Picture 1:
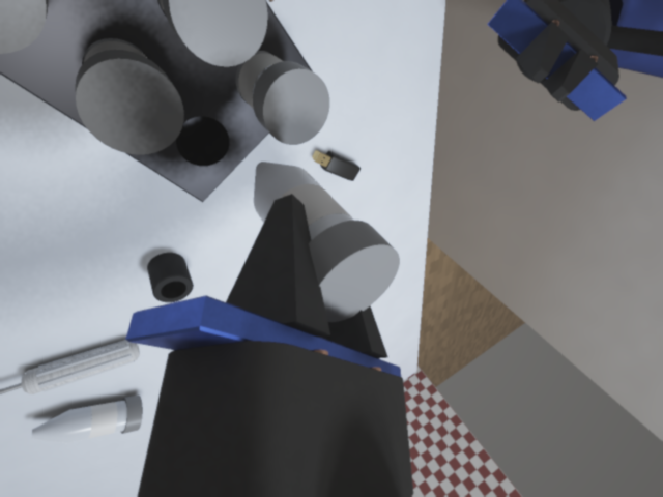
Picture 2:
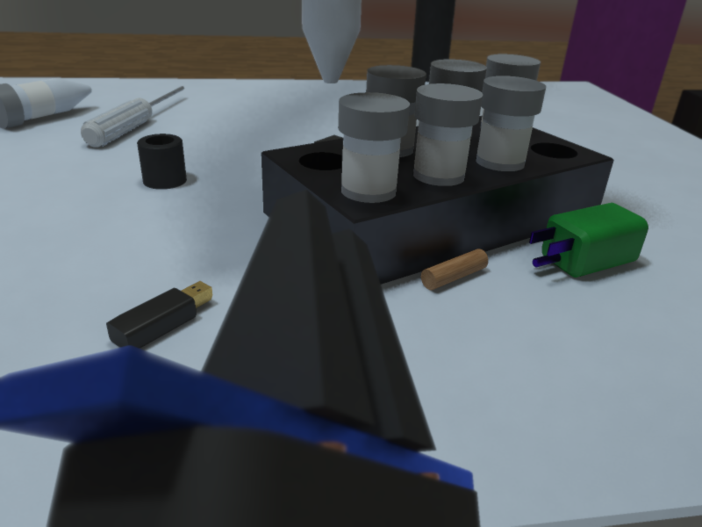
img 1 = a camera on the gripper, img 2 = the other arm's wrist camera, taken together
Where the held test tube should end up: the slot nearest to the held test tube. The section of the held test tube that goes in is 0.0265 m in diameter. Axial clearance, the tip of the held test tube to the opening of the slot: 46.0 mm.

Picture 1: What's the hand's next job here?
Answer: Shift the held test tube 16 mm left and 4 mm down in the image. Then guide it straight in.
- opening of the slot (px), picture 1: (203, 142)
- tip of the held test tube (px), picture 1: (262, 168)
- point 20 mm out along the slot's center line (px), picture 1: (214, 159)
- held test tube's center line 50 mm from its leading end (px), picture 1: (315, 233)
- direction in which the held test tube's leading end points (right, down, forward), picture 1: [-0.50, -0.61, 0.61]
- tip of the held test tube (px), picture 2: (330, 81)
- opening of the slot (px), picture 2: (323, 160)
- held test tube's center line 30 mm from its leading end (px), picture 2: (331, 14)
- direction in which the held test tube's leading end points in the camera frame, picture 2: [-0.03, 0.85, 0.52]
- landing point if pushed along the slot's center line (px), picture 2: (328, 172)
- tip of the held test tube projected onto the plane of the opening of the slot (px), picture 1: (231, 129)
